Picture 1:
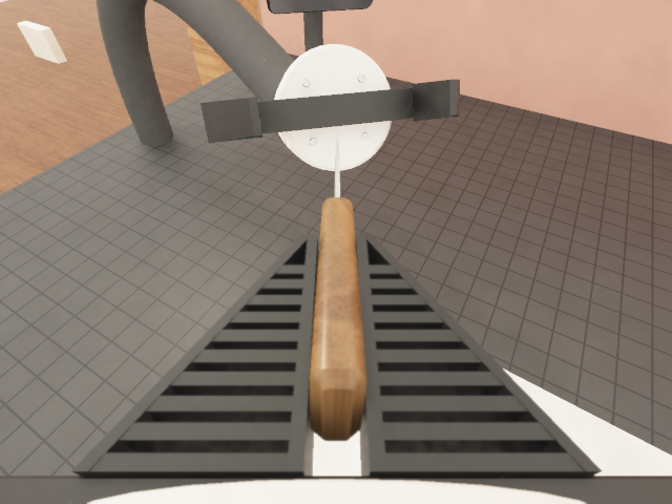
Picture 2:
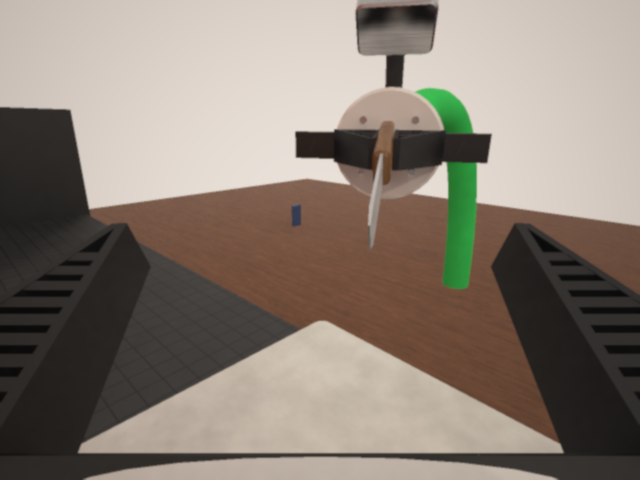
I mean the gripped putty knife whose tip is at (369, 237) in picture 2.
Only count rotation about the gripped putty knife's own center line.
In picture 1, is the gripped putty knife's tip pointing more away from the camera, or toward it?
away
